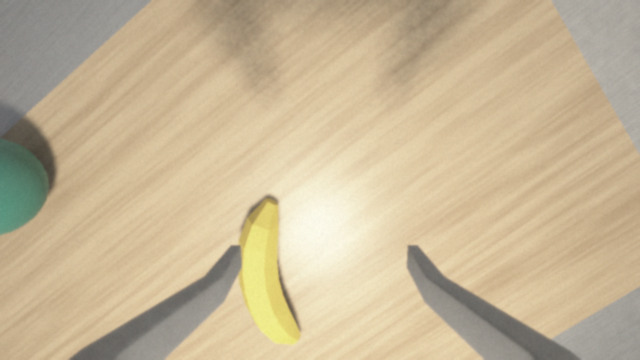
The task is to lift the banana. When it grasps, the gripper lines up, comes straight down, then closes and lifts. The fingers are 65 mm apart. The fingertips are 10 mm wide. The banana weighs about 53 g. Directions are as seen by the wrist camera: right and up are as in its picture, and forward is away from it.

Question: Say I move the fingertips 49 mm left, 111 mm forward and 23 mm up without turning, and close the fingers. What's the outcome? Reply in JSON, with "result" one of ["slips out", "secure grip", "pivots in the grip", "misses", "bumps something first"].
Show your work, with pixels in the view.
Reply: Open fingertips: [207, 189] and [298, 189]
Their height above the table: 14 mm
Way in: clear.
Between the pads: nothing. They close 12 mm to the side of it.
Answer: {"result": "misses"}

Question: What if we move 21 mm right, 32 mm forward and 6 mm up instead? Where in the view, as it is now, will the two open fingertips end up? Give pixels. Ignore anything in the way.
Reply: [298, 229] and [432, 229]

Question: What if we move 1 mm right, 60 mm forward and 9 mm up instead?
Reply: [267, 217] and [381, 217]

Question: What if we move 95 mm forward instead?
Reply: [273, 225] and [371, 225]

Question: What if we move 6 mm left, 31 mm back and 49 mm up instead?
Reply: [198, 117] and [412, 116]
